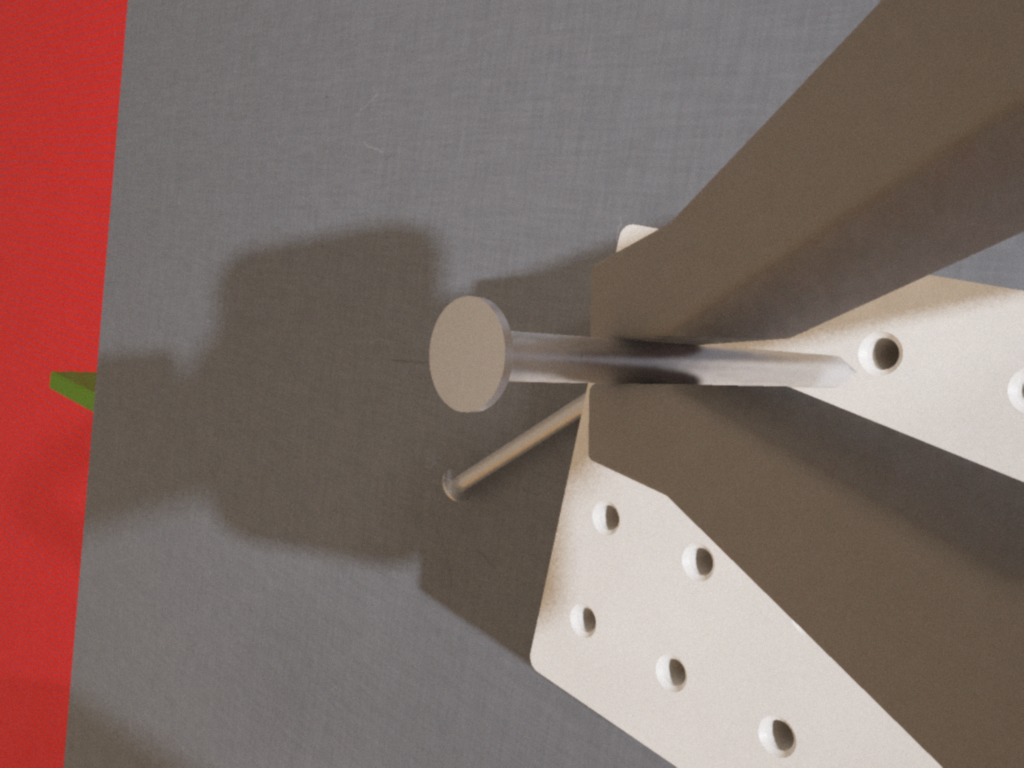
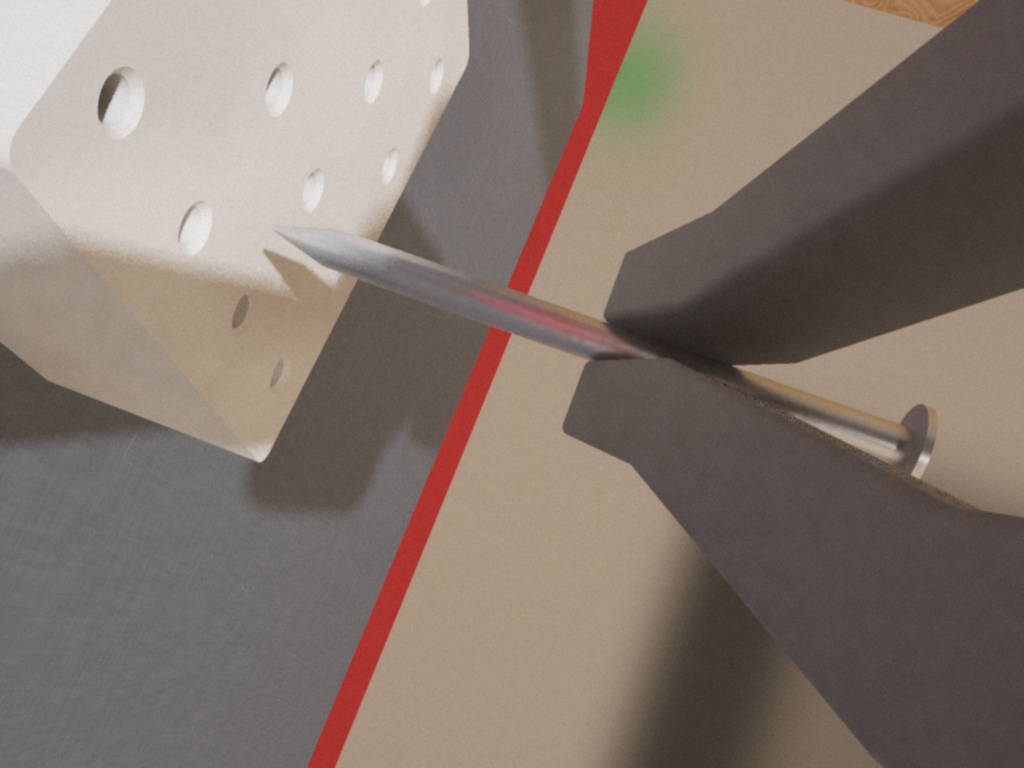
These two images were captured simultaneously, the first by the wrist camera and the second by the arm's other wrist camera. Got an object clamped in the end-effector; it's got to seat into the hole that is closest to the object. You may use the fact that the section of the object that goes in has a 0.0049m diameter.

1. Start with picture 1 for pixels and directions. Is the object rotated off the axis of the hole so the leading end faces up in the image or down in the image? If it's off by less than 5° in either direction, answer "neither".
neither
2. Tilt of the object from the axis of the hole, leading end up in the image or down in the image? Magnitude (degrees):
0.2° up
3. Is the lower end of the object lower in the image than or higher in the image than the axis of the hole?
lower
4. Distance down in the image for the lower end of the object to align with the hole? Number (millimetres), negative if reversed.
-3.3
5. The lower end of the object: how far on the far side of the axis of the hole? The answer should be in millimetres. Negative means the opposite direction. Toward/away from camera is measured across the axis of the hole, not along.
-0.3
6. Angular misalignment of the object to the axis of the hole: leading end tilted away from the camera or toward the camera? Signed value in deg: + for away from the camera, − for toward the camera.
-1.5
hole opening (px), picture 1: (880, 353)
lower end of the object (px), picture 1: (854, 372)
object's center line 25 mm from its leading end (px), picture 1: (769, 368)
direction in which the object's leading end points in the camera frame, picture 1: [0.73, 0.02, 0.68]
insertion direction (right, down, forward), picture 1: [0.71, 0.02, 0.70]
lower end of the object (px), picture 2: (275, 228)
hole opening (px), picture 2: (195, 228)
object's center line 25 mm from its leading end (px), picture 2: (465, 295)
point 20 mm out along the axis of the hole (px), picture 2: (343, 280)
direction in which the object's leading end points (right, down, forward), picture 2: [-0.94, -0.34, 0.11]
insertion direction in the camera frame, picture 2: [-0.93, -0.33, 0.13]
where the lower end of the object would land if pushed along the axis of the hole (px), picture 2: (205, 204)
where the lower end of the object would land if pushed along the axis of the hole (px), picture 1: (880, 374)
